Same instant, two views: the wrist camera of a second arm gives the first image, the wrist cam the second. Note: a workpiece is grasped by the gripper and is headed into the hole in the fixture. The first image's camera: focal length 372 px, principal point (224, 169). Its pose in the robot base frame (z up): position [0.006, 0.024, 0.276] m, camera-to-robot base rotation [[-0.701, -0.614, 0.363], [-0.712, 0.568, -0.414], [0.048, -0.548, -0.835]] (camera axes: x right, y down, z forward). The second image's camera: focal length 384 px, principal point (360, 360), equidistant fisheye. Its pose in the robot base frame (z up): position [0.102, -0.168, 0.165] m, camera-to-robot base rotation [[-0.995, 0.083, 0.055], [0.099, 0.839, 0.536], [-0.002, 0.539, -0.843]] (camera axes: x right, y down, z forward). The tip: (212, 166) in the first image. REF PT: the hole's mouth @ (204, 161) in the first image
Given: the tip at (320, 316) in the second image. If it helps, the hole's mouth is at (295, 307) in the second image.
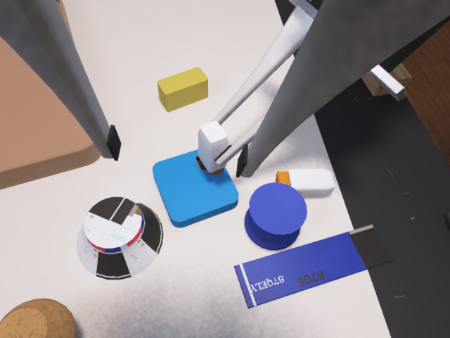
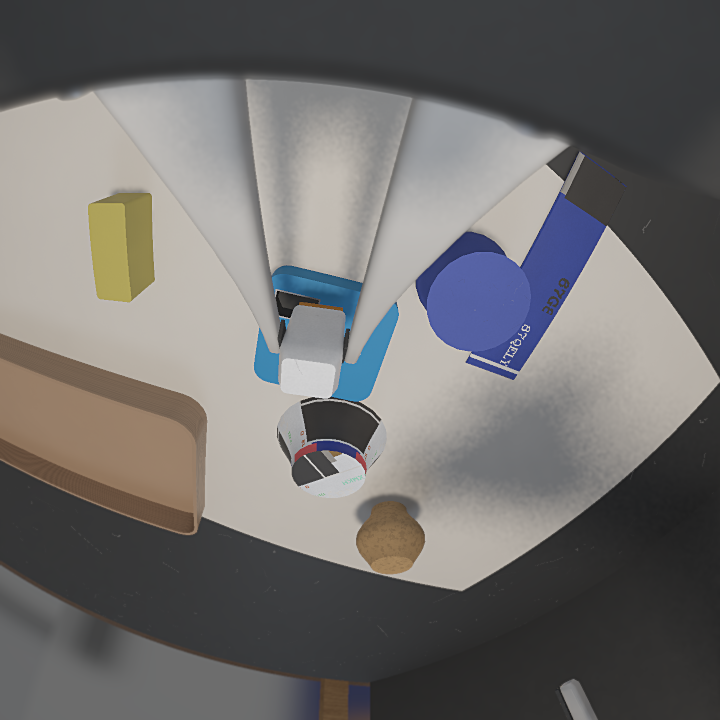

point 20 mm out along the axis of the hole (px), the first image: (204, 147)
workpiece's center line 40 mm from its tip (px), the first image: (213, 136)
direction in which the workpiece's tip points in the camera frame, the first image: [-0.05, 0.55, 0.84]
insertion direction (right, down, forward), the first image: [-0.05, 0.55, 0.83]
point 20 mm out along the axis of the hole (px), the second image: (288, 328)
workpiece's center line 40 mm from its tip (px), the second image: (309, 369)
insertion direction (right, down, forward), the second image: [0.00, -0.54, 0.84]
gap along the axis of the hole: 7.4 mm
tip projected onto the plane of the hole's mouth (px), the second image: (321, 308)
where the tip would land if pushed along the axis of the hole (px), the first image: (212, 171)
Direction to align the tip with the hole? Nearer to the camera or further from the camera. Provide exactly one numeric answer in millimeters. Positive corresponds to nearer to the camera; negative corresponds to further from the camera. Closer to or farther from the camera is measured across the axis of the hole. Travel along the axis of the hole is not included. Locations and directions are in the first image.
-9.7
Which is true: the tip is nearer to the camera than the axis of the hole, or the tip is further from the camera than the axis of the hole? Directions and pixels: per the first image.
nearer
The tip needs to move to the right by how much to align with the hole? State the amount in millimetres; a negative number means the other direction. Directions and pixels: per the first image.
-6.6
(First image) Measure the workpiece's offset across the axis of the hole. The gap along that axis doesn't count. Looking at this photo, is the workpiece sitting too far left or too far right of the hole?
It's sitting too far right.
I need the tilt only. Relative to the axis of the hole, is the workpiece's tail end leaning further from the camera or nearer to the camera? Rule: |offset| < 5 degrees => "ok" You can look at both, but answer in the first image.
ok
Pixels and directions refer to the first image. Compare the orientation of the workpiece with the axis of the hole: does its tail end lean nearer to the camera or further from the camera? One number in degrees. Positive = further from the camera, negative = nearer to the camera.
0
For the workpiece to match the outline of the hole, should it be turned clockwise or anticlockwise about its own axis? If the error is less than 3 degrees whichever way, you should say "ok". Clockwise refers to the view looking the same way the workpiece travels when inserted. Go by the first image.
clockwise
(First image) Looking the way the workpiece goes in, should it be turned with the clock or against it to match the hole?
With it
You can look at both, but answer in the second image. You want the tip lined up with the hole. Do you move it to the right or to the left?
left
